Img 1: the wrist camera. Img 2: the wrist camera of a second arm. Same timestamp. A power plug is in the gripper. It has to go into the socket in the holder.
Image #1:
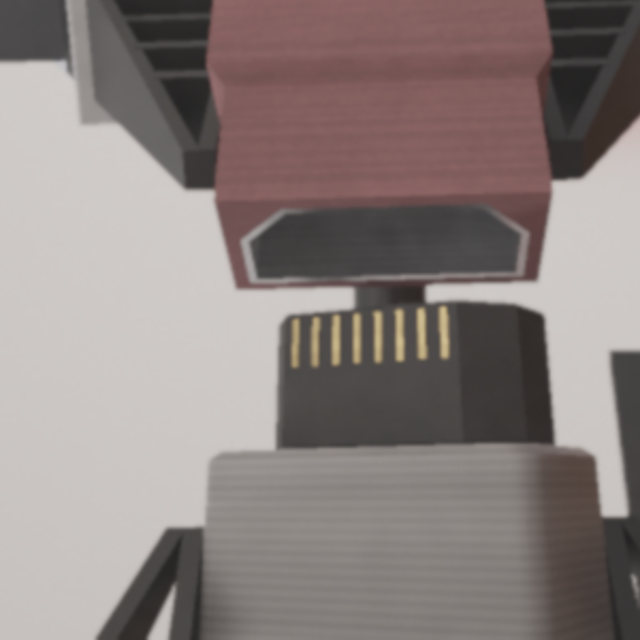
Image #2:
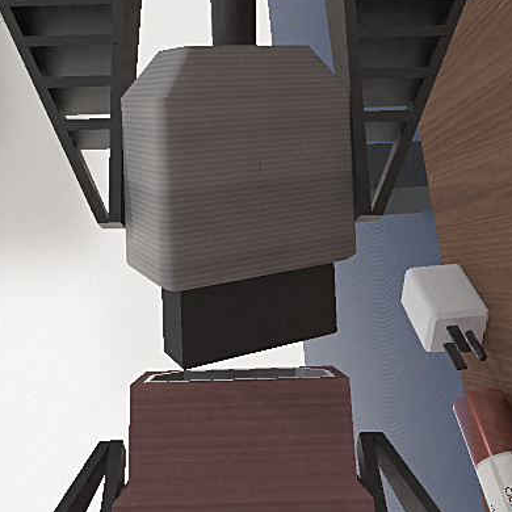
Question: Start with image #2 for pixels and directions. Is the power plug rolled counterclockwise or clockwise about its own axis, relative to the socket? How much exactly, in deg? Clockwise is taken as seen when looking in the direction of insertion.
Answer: 27° counterclockwise

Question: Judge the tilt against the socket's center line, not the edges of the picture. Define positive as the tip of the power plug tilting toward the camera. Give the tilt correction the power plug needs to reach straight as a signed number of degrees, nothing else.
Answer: 17

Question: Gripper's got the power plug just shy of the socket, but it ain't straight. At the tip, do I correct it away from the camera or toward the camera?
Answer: Toward

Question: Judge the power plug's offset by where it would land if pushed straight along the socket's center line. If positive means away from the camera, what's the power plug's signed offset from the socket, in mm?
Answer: -3 mm

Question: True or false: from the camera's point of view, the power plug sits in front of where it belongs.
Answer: True

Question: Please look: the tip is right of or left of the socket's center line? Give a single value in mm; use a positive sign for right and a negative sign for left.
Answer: 1
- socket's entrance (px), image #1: [385, 244]
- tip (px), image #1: [397, 314]
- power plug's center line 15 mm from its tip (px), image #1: [402, 527]
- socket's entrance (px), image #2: [239, 374]
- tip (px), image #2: [245, 338]
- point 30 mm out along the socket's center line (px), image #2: [233, 150]
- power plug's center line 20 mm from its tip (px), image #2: [239, 184]
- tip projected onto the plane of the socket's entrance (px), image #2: [246, 376]
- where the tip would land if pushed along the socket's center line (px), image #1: [395, 261]

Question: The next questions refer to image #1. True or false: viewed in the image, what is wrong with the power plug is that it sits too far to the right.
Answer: True

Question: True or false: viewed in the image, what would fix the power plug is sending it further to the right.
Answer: False
